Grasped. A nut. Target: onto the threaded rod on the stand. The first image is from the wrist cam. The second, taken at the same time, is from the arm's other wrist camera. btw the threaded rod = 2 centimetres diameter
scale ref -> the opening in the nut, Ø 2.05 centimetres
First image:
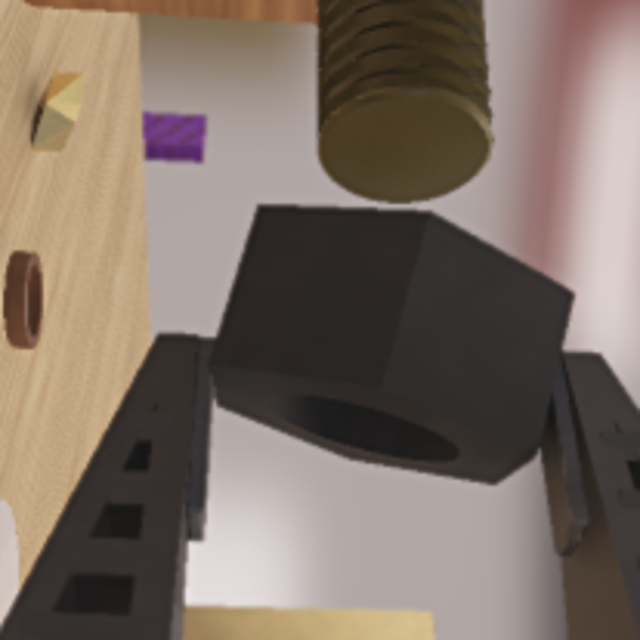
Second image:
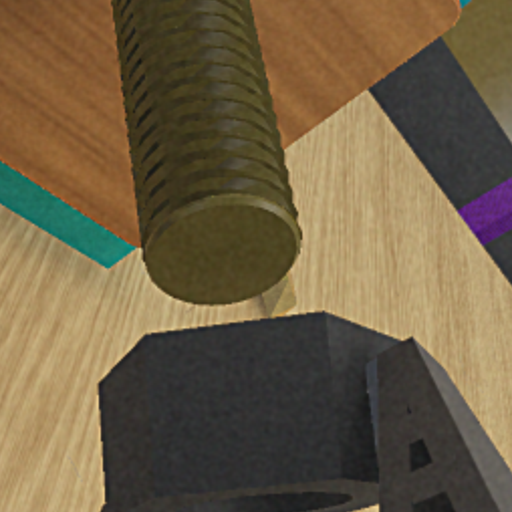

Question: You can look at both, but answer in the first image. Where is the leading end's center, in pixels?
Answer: (404, 277)

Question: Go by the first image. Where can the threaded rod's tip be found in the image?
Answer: (404, 154)

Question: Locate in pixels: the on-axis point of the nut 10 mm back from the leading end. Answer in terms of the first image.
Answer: (380, 366)

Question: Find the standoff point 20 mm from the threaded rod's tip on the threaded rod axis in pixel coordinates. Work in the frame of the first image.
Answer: (409, 312)

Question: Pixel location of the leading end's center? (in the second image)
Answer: (250, 362)

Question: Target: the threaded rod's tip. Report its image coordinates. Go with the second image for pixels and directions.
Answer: (223, 258)

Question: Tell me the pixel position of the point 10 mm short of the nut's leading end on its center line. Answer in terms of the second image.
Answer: (257, 446)

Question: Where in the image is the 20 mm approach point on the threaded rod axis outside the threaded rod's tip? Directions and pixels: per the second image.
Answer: (246, 394)

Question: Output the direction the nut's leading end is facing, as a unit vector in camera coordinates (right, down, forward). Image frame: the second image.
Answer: [-0.08, -0.99, 0.14]

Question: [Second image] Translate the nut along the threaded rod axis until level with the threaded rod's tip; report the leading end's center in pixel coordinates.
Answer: (233, 265)

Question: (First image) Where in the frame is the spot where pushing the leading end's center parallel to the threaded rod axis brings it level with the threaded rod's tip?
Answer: (401, 165)

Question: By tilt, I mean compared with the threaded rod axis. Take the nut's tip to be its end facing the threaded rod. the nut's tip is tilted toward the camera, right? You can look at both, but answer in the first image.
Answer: yes

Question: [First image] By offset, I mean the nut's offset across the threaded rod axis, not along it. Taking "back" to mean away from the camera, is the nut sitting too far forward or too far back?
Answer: too far back

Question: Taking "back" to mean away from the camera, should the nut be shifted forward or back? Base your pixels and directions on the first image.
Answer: forward

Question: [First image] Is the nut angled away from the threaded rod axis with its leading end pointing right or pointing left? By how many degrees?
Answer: 16° right

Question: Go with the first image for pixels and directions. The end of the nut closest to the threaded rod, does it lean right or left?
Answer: It leans right.

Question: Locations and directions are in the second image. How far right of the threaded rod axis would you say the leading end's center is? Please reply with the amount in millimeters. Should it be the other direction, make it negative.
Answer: 1.1

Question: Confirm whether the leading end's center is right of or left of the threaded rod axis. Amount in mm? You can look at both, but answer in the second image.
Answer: 1.1 mm right
